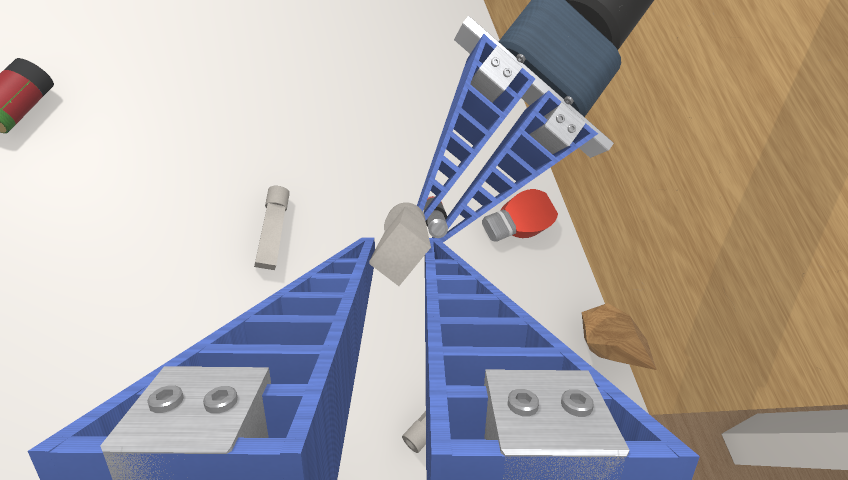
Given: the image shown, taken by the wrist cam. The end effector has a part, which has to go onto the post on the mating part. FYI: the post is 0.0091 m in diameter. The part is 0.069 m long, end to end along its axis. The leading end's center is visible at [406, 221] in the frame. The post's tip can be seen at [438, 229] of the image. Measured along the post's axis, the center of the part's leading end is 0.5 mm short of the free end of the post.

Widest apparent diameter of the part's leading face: 39 px
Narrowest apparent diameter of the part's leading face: 38 px
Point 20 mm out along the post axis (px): [440, 237]
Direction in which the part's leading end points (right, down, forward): [-0.01, -0.19, 0.98]
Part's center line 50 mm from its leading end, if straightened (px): [401, 243]
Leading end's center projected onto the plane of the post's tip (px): [406, 221]

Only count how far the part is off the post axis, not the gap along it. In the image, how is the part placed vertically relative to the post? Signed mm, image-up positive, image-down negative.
+3 mm

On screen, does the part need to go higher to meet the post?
No
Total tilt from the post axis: 0.0°
